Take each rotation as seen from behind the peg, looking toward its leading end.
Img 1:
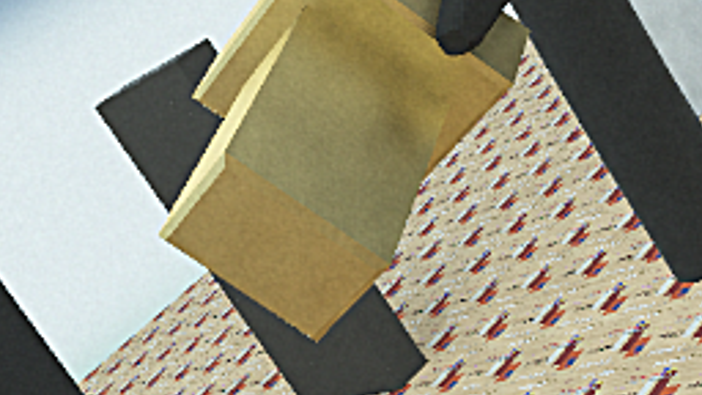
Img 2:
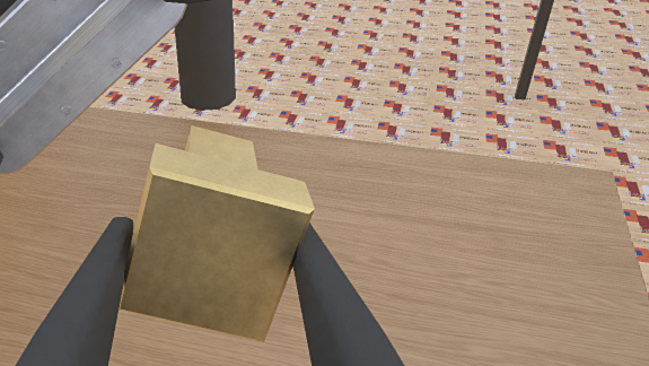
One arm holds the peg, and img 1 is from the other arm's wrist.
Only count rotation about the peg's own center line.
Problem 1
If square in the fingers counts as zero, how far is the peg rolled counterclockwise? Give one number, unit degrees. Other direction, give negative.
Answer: -15.2
